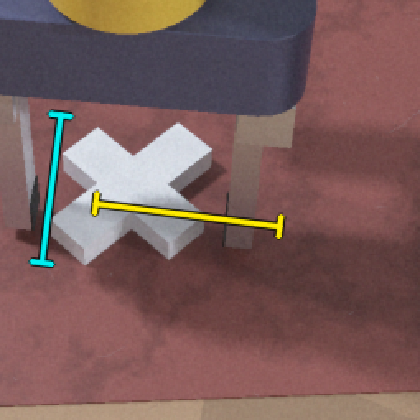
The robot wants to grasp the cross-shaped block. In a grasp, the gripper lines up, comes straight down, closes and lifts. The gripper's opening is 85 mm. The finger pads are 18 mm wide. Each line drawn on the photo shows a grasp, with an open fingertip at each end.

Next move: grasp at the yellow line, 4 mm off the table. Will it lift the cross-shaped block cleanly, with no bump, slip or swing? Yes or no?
No
